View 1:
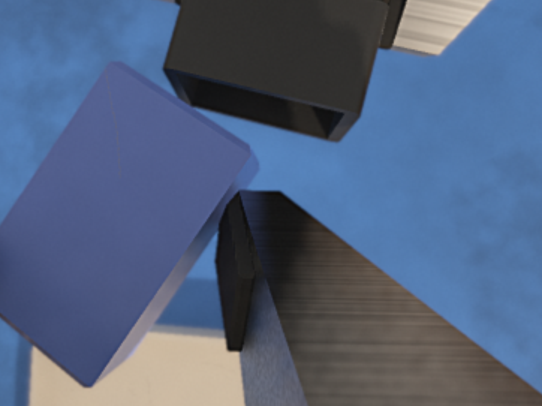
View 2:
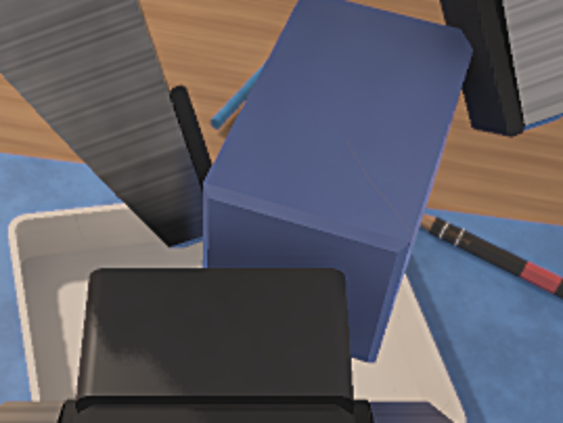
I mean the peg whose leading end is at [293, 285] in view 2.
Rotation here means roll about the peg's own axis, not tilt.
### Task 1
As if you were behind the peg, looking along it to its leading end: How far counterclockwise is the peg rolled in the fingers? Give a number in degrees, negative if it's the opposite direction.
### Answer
17
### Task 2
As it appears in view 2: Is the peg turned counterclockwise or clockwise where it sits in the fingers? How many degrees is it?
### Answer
clockwise, 17 degrees
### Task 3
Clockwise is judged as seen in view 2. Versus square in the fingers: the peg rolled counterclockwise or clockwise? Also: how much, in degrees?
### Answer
clockwise, 17 degrees
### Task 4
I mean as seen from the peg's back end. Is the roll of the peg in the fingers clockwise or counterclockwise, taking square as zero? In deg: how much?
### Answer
counterclockwise, 17 degrees
